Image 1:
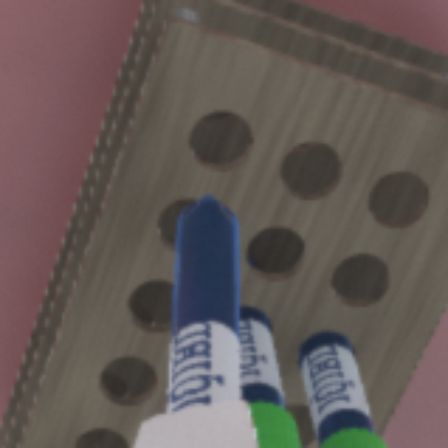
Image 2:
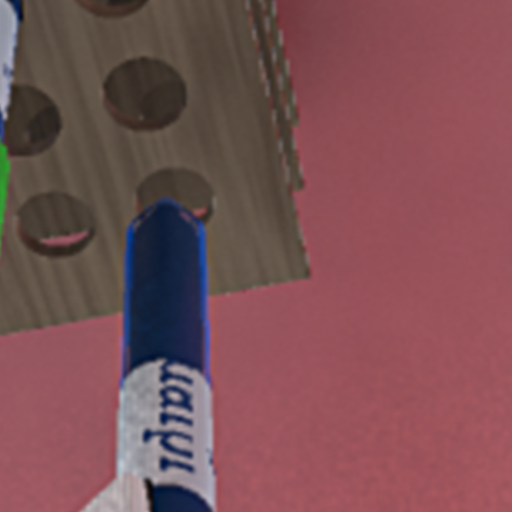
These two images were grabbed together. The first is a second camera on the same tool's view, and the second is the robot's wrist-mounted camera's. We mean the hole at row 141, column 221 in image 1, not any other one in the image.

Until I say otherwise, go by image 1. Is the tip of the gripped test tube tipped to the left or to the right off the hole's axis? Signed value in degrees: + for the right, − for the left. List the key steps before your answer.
Tip at (208, 201)
50 mm back along its center line: (204, 387)
If it were straight, that would be at (231, 360)
The difference has a component of 30.5 px to the left
At about 7.69 px/mm, that's 30.5 / 7.69 = 4.0 mm
Its back end leans asin(4.0 / 50) = 5° that way, so its tip points to the right
=> 5

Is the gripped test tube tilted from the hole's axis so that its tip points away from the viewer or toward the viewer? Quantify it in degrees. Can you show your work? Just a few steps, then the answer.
If it were straight, the gripped test tube would be seen about 24° from end-on
It's seen about 29° from end-on
Its back end leans 29 - 24 = 5° away from the viewer, so its tip points toward the viewer
=> toward, 5°

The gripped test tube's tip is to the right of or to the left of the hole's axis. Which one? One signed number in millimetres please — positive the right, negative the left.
-3.5

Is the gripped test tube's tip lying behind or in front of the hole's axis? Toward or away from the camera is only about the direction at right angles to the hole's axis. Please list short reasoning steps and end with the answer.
Image 1: tip at (208, 201), hole at (221, 141)
Image 2: tip at (166, 205), hole at (175, 201)
Let g be the gap along the axis, d the offset away from image 1's camera, and s the offset to the right in image 1
s ≈ -3.5 mm
In image 1 it looks 8.7 mm out along the axis: 0.37 g + 0.93 d + 0.02 s = 8.7
In image 2 it looks 0.4 mm out along the axis: 0.57 g - 0.6 d + 0.56 s = 0.4
Solving: g = 9.9 mm, d = 5.5 mm
=> behind
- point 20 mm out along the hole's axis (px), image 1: (230, 191)
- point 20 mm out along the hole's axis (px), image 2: (173, 297)
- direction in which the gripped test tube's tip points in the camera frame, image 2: [0.00, -0.62, 0.78]
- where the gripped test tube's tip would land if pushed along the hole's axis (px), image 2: (167, 159)
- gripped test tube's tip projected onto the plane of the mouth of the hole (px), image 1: (204, 176)

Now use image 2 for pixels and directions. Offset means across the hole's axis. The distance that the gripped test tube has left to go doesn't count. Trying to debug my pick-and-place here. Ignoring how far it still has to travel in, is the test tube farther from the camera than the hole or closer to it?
Closer

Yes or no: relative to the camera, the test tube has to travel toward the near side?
No
